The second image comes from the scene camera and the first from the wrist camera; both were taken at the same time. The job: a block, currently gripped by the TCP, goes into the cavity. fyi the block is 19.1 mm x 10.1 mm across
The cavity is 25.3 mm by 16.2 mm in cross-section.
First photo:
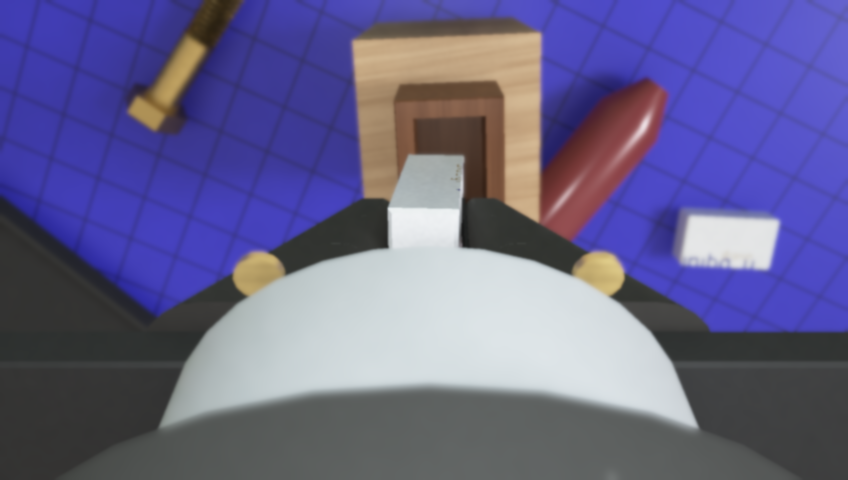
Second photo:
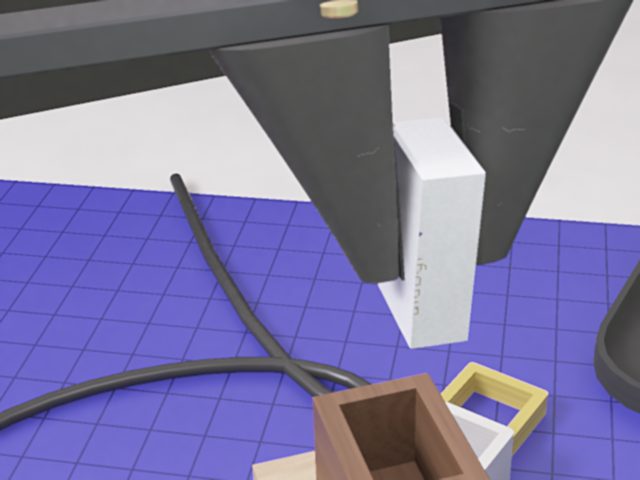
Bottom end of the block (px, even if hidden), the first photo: [435, 203]
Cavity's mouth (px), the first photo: [451, 172]
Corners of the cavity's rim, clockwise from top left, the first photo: [413, 118], [485, 115], [487, 223], [418, 225]
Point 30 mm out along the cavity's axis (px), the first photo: [453, 213]
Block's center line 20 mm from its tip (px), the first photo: [429, 240]
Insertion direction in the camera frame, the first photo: [0.02, -0.34, 0.94]
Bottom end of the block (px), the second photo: [421, 314]
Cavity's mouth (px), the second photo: [398, 437]
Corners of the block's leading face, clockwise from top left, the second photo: [382, 289], [429, 283], [462, 341], [412, 348]
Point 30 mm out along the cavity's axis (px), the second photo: [399, 310]
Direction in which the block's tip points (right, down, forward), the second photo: [-0.02, 0.85, 0.53]
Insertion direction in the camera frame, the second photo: [0.03, 0.84, 0.54]
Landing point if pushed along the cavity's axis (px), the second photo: [418, 440]
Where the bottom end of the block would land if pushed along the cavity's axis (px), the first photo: [436, 164]
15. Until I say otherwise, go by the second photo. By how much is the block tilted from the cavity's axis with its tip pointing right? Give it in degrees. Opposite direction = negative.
-3
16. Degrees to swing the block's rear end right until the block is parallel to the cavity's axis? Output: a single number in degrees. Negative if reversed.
-3
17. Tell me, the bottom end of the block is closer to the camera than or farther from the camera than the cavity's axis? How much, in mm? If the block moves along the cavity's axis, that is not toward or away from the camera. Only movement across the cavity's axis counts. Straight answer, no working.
Closer, 0.6 mm
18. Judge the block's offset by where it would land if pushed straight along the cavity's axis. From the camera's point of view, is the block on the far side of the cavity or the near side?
The near side
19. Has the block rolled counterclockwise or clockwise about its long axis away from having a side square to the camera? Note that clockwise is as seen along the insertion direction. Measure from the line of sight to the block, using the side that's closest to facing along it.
Counterclockwise
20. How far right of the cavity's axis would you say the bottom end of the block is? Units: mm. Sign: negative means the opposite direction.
3.7
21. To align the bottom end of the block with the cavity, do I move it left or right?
Left
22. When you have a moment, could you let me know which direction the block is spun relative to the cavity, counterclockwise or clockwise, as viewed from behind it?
Clockwise
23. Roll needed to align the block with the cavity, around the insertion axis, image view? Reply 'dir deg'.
ccw 2
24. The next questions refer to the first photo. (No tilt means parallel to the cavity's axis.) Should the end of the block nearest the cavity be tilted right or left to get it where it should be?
left
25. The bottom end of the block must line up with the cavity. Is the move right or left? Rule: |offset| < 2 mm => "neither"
Right
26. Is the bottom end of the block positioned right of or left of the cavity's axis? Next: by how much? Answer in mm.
Left, 3.3 mm
